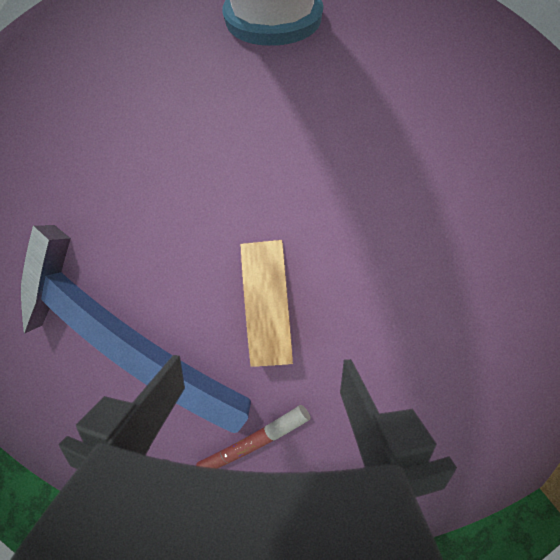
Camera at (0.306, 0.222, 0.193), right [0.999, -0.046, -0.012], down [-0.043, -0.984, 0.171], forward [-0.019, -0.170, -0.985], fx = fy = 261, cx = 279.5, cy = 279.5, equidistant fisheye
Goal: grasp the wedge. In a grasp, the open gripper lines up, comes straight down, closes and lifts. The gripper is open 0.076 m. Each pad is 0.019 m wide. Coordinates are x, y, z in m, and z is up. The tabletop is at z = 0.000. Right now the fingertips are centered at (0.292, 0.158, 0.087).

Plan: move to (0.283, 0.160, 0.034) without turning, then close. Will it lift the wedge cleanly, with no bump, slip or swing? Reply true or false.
false

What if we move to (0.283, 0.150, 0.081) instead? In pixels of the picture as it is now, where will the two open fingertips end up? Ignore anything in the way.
(173, 378) and (319, 385)

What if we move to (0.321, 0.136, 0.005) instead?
(259, 345) and (354, 345)

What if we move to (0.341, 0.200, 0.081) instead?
(279, 280) and (433, 281)

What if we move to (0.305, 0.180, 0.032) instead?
(226, 300) and (343, 301)

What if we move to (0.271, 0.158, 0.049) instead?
(173, 341) and (293, 346)

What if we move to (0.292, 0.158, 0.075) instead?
(191, 360) and (336, 363)

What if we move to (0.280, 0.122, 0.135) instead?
(143, 489) and (325, 507)

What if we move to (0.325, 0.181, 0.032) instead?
(255, 299) and (371, 299)
